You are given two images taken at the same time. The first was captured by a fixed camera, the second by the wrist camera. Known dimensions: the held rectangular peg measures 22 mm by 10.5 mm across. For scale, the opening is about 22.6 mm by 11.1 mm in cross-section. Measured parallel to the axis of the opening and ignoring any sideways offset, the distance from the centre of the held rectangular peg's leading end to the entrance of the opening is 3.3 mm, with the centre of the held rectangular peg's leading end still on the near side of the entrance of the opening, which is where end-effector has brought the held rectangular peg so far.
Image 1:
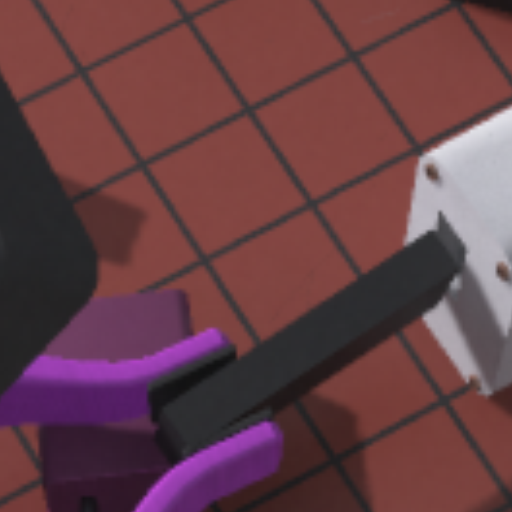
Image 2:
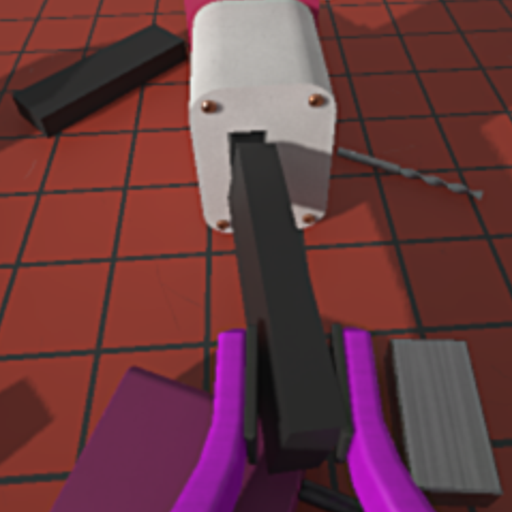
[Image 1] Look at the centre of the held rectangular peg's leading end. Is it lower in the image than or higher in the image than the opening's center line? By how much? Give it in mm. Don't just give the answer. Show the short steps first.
Leading end at [435, 267], opening at [447, 256]
Gap along the axis ≈ 3.3 mm
Pushed straight in, it lands at [447, 260]
Its miss has a component of 3.5 px down in the image
Scale that way ≈ 4.61 px/mm
Offset = 3.5 / 4.61 = 0.8 mm
Answer: 0.8 mm lower
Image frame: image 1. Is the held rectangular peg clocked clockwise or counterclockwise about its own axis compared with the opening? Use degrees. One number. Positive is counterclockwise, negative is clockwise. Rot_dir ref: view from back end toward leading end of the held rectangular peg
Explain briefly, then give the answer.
Across its leading end, its midline runs from [421, 248] to [449, 287]
Matched to the opening, that would run from [420, 250] to [449, 285]
So it's rolled about 11° clockwise
Answer: -11
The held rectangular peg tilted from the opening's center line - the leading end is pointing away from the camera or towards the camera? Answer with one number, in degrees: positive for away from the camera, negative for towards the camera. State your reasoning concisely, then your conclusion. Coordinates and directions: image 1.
If it were straight, the held rectangular peg would be seen about 70° from end-on
It's seen about 68° from end-on
Its back end leans 70 - 68 = 2° towards the camera, so its leading end points away from the camera
Answer: 2
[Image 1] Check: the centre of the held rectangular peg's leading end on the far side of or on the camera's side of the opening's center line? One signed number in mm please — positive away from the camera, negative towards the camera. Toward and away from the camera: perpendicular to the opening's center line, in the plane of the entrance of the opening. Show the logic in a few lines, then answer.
Image 1: leading end at [435, 267], opening at [447, 256]
Image 2: leading end at [250, 171], opening at [249, 160]
Let g be the gap along the axis, d the offset away from image 1's camera, and s the offset downward in image 1
s ≈ 0.8 mm
In image 1 it looks 3.5 mm out along the axis: 0.93 g + 0.35 d = 3.5
In image 2 it looks 0.2 mm across the axis (right is positive): -0.42 d + 0.91 s = 0.2
Solving: g = 3.3 mm, d = 1.3 mm
Answer: 1.3
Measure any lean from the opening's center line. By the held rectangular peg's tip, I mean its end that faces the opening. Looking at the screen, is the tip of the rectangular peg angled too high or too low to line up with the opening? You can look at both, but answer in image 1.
Too high
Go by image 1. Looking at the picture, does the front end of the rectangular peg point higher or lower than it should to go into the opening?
higher
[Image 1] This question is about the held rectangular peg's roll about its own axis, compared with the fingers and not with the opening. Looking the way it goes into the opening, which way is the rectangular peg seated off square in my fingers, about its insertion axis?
Clockwise
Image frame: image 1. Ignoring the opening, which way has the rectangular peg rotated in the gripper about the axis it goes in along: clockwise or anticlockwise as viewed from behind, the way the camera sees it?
clockwise
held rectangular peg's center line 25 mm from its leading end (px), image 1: [345, 327]
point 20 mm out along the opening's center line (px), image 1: [371, 299]
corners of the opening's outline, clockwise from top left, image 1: [439, 209], [467, 248], [455, 302], [429, 264]
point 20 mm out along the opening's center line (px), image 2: [253, 215]
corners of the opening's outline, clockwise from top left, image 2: [226, 132], [268, 129], [269, 185], [231, 187]
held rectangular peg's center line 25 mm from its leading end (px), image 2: [264, 244]
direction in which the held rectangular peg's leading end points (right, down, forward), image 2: [-0.17, -0.68, 0.71]
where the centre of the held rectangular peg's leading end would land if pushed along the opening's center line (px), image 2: [250, 163]
